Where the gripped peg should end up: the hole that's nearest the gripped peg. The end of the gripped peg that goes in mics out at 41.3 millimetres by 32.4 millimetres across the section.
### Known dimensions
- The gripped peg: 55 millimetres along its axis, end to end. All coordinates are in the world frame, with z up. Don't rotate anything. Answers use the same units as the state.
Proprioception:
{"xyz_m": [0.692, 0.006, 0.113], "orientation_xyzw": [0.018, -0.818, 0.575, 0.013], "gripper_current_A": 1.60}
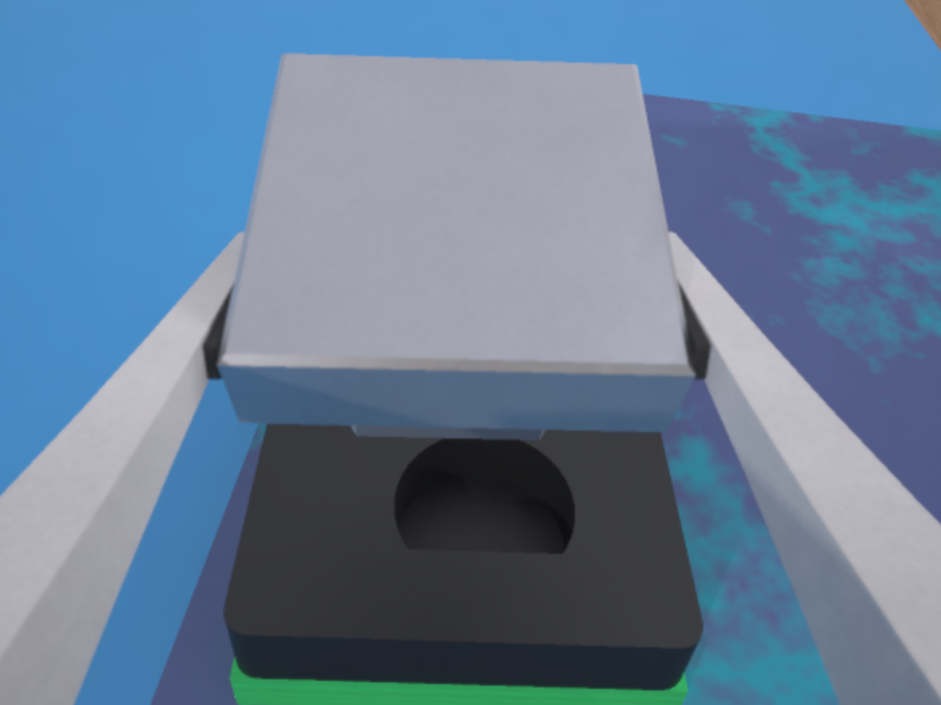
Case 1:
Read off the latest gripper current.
1.60 A
